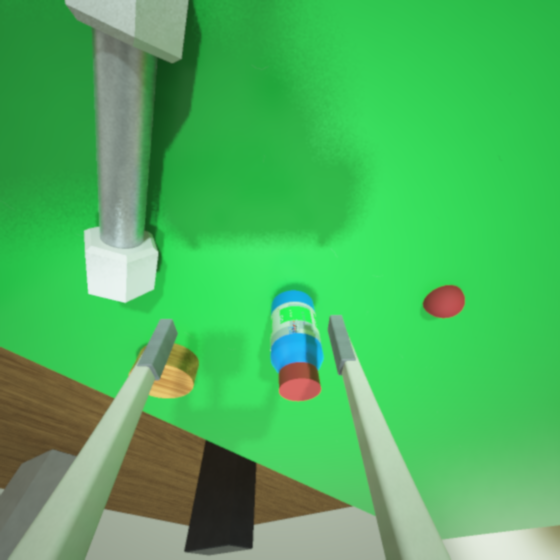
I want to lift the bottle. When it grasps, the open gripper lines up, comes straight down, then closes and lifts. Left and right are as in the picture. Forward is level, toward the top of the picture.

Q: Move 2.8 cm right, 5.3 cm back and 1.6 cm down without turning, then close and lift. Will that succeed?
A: Yes
